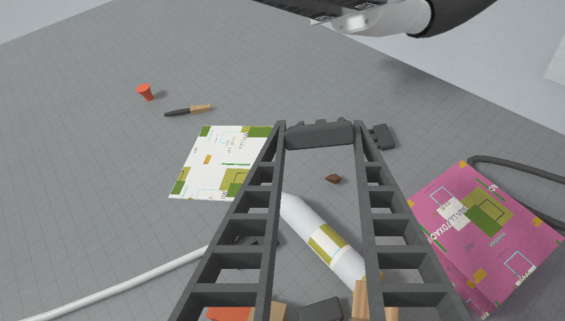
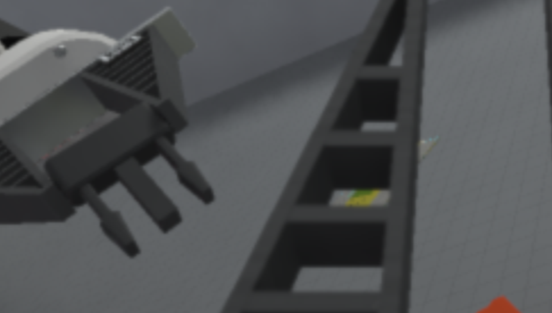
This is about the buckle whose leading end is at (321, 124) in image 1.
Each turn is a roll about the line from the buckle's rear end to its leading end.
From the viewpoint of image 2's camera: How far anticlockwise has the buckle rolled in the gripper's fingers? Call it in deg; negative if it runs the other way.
-6
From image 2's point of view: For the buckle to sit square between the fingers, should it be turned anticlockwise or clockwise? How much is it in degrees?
anticlockwise, 6 deg
